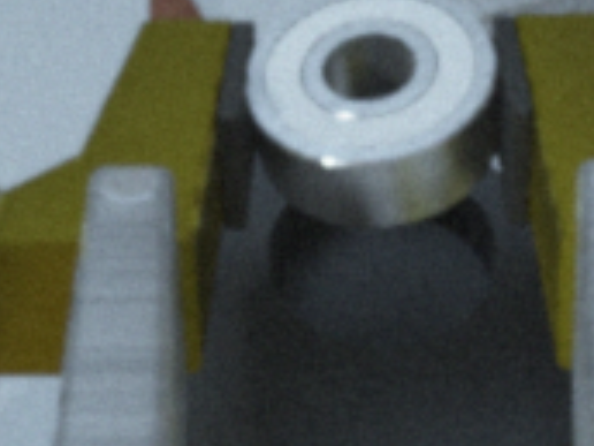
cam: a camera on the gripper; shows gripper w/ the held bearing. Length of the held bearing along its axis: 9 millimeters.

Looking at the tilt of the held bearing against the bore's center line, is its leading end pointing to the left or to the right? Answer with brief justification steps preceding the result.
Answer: Leading end at (379, 129)
10 mm back along its center line: (367, 57)
If it were straight, that would be at (378, 56)
The difference has a component of 11.1 px to the left
At about 10.48 px/mm, that's 11.1 / 10.48 = 1.1 mm
Its rear end leans asin(1.1 / 10) = 6° that way, so its leading end points to the right
Final answer: right
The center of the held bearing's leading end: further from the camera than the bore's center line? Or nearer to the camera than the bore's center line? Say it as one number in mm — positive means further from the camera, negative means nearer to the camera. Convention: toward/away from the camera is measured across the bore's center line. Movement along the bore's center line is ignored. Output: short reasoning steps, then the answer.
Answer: Leading end at (379, 129), bore at (382, 249)
Gap along the axis ≈ 20.9 mm
Pushed straight in, it lands at (381, 264)
Its miss has a component of 15.2 px nearer to the camera
Scale that way ≈ 7.44 px/mm
Offset = 15.2 / 7.44 = 2.0 mm
Final answer: -2.0
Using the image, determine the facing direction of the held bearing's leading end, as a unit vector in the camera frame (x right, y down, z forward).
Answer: [0.12, 0.78, 0.61]
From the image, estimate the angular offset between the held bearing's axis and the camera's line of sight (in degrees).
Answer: 43 degrees
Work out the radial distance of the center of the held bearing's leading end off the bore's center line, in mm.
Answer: 2.0 mm
